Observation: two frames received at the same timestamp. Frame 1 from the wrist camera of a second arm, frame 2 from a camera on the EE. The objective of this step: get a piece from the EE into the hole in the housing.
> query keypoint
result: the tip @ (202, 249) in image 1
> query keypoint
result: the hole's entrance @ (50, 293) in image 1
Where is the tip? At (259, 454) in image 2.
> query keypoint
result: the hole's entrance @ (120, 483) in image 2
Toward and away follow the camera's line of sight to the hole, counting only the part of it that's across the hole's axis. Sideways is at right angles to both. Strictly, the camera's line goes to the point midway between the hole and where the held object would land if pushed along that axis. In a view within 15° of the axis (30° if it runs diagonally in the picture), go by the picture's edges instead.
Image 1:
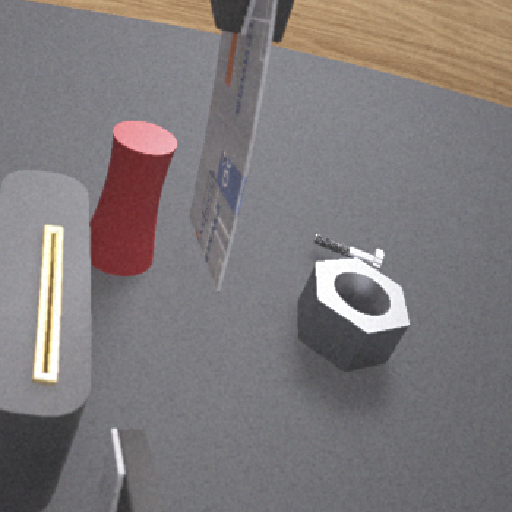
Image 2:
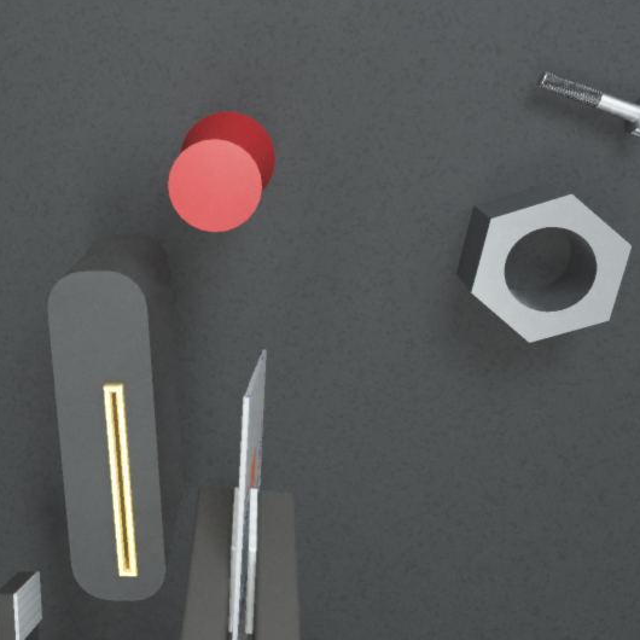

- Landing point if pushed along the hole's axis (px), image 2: (260, 437)
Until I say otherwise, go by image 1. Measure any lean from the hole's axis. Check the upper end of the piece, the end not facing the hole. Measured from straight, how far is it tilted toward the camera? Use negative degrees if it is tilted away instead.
-15.4°
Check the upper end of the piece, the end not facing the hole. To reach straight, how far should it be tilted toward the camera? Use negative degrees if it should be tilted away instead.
15.4°
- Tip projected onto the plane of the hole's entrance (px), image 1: (192, 276)
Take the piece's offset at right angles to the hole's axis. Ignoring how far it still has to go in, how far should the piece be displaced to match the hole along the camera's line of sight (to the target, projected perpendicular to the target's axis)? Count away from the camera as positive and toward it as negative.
-23 mm
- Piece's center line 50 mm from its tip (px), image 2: (249, 509)
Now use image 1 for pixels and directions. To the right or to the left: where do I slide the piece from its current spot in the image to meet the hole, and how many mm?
To the left, 35 mm
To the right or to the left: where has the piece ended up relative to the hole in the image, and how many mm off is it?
To the right, 35 mm
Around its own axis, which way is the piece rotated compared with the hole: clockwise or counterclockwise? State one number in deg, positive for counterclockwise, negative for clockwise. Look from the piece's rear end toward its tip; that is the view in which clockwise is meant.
-4.6
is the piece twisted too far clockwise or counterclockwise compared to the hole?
clockwise
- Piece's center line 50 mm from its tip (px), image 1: (238, 64)
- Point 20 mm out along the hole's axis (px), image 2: (105, 524)
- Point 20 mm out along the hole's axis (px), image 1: (63, 230)
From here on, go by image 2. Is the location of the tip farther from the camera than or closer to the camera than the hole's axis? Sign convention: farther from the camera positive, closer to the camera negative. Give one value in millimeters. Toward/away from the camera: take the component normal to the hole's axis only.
-24
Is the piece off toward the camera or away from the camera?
toward the camera
